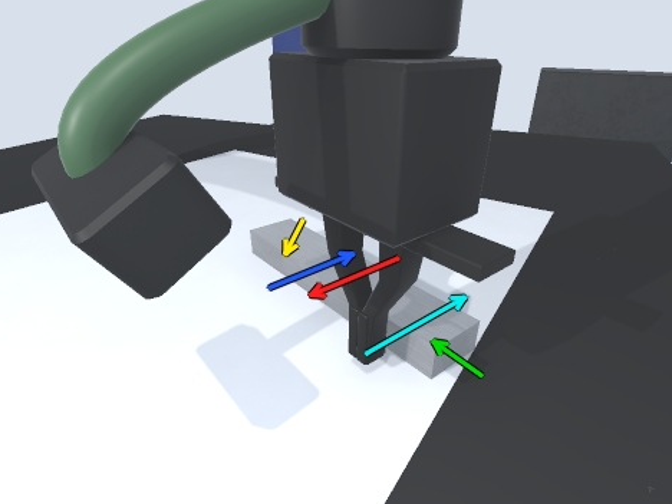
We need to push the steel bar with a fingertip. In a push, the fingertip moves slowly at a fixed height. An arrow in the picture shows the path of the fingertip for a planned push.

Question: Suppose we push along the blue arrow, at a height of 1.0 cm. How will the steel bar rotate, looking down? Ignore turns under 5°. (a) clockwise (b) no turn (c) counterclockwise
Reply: a
